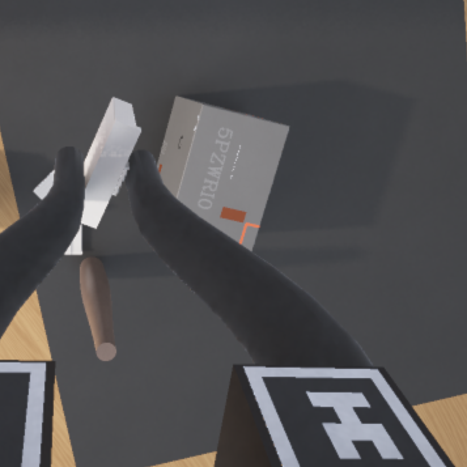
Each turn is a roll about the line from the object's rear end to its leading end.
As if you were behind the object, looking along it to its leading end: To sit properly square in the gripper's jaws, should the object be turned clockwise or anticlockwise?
anticlockwise

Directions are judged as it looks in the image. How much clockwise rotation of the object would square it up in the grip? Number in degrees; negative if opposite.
-18.8

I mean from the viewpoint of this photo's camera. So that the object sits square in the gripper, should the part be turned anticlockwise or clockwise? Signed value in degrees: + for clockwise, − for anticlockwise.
-18.8

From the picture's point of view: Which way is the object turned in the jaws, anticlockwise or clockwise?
clockwise
